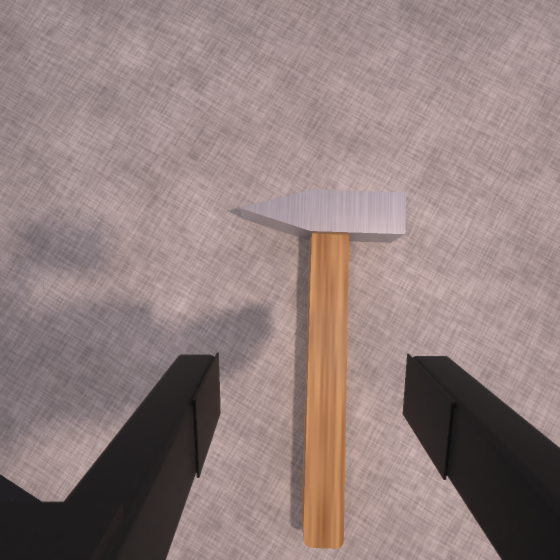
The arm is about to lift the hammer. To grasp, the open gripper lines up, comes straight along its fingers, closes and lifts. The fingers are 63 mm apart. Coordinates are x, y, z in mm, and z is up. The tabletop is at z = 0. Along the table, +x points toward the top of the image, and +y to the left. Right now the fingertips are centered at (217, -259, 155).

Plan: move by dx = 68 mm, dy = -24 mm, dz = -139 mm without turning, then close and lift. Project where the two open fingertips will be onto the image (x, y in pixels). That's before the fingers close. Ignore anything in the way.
(286, 254) and (366, 254)

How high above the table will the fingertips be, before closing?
16 mm

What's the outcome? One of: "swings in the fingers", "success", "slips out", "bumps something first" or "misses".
success

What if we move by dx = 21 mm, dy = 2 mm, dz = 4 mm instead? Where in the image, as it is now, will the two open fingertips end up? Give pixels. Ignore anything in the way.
(211, 322) and (399, 322)

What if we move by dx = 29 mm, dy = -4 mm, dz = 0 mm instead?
(231, 298) and (412, 299)

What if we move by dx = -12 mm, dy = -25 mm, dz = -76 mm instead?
(288, 373) and (399, 374)
